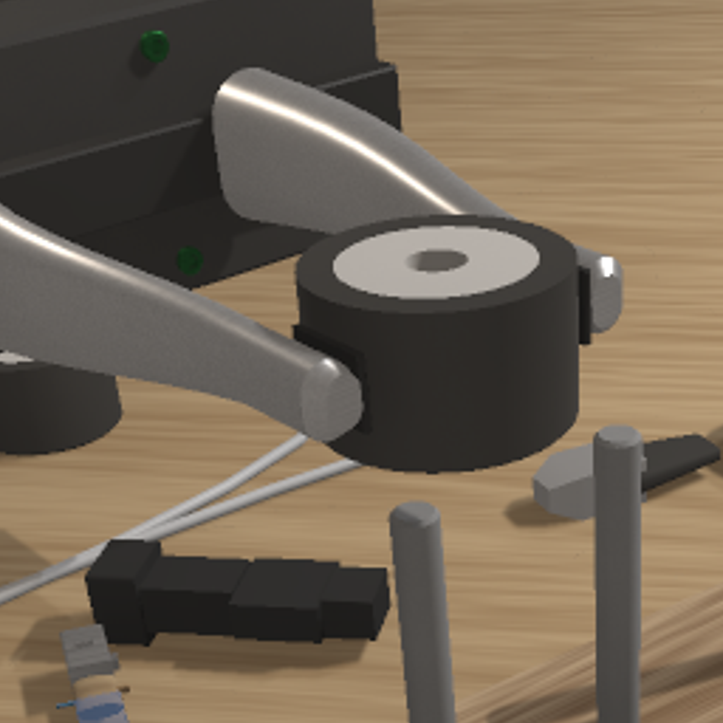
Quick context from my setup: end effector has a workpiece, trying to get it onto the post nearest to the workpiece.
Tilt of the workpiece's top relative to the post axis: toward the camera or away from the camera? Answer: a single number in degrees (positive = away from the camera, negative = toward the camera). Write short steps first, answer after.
If it were straight, the workpiece would be seen about 66° from end-on
It's seen about 66° from end-on
Its top leans 66 - 66 = 0°
Final answer: 0

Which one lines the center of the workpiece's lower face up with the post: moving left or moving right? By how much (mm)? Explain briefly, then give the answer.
Lower end at (445,417), post at (414,510)
Gap along the axis ≈ 17.4 mm
Pushed straight on, it lands at (453,529)
Its miss has a component of 37.7 px right
Scale that way ≈ 6.77 px/mm
Offset = 37.7 / 6.77 = 5.6 mm
Final answer: 5.6 mm left

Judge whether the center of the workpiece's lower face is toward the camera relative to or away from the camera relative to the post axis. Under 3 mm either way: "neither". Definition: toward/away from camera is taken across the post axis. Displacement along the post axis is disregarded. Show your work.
Lower end at (445,417), post at (414,510)
Gap along the axis ≈ 17.4 mm
Pushed straight on, it lands at (453,529)
Its miss has a component of 21.3 px toward the camera
Scale that way ≈ 3.21 px/mm
Offset = 21.3 / 3.21 = 6.6 mm
Final answer: Toward

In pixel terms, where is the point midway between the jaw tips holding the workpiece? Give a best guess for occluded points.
(481,350)

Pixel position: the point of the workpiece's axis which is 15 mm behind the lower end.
(439,311)

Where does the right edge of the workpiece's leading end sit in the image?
(577,409)

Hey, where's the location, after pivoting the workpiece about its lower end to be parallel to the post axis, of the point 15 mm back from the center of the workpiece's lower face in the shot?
(437,311)

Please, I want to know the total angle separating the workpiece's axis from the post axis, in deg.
1
